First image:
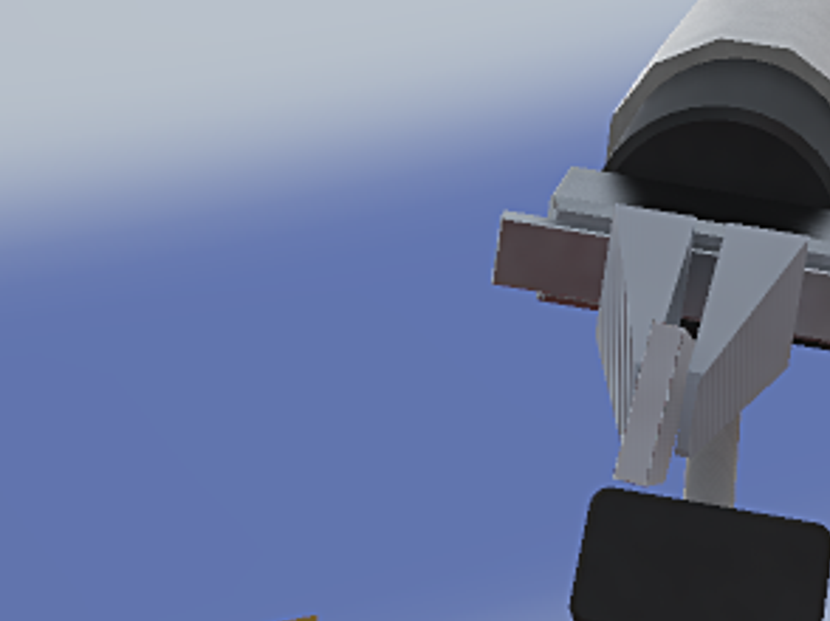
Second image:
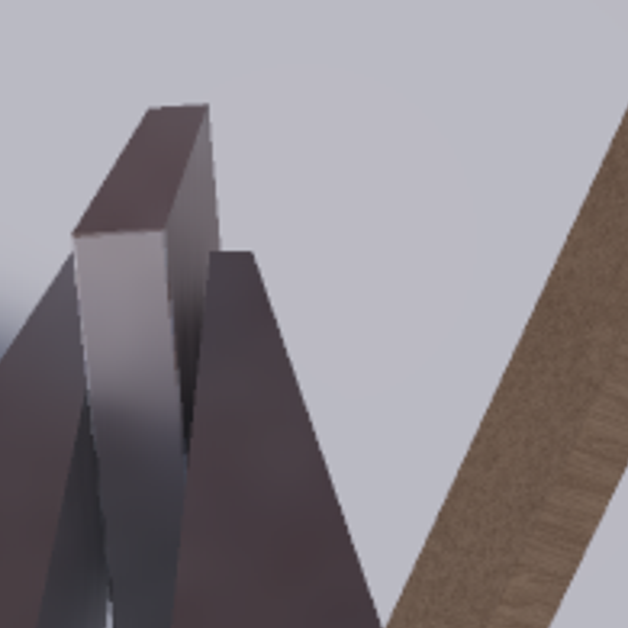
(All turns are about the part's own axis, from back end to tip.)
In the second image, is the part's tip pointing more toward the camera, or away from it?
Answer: away

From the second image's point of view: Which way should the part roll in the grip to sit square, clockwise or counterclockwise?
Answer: clockwise

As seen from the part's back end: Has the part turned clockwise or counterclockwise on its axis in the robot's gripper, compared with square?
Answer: counterclockwise

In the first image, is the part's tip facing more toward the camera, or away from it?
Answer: toward

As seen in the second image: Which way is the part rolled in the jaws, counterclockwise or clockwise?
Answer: counterclockwise

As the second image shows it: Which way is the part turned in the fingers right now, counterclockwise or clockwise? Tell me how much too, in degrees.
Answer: counterclockwise, 4°
